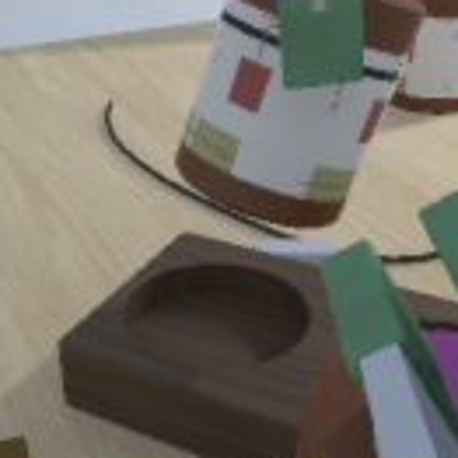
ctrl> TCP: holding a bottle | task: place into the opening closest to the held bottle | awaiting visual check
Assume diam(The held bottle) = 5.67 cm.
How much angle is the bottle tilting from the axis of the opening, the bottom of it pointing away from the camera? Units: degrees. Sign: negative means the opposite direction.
-8
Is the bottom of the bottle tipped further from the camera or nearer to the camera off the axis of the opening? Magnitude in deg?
8 degrees nearer
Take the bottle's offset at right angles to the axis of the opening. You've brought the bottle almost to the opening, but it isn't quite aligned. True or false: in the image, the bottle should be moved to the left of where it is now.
True
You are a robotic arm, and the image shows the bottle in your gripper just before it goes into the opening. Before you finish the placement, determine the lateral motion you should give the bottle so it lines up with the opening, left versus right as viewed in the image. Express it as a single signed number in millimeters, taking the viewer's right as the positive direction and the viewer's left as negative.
-11.7 mm
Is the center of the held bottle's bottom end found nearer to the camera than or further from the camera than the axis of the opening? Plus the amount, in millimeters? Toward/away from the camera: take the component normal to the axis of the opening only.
16.3 mm further
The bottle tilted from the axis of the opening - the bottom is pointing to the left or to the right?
Left
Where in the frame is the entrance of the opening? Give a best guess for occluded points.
(216, 311)
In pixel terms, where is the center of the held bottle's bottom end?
(255, 191)
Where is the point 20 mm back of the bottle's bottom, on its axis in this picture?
(276, 134)
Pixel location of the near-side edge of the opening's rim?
(213, 369)
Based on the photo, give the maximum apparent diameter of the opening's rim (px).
187
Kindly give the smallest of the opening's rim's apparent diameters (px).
105
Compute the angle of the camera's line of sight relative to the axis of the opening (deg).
56
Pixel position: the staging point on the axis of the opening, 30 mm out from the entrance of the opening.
(217, 232)
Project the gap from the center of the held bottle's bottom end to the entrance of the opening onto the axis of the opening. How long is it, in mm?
36.5 mm
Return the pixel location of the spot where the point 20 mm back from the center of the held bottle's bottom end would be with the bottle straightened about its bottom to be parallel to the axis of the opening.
(257, 134)
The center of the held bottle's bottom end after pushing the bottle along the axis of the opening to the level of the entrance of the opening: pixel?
(251, 286)
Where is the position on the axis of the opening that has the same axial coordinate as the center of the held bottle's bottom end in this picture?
(218, 214)
